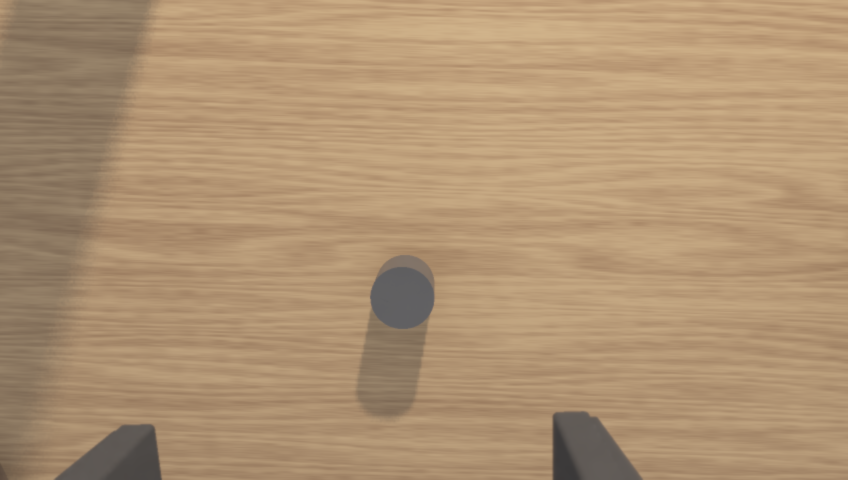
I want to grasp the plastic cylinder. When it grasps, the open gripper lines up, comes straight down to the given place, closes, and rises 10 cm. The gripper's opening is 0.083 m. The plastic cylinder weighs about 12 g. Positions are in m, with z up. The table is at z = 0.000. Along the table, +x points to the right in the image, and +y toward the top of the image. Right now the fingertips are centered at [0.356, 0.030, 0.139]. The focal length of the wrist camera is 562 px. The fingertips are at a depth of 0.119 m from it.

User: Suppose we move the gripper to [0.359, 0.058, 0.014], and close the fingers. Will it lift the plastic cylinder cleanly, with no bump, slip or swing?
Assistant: No

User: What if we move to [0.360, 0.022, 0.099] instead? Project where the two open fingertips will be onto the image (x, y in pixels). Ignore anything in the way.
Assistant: [242, 411] and [535, 403]

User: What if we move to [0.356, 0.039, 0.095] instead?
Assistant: [231, 350] and [521, 341]

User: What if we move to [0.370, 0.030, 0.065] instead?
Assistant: [304, 343] and [547, 335]
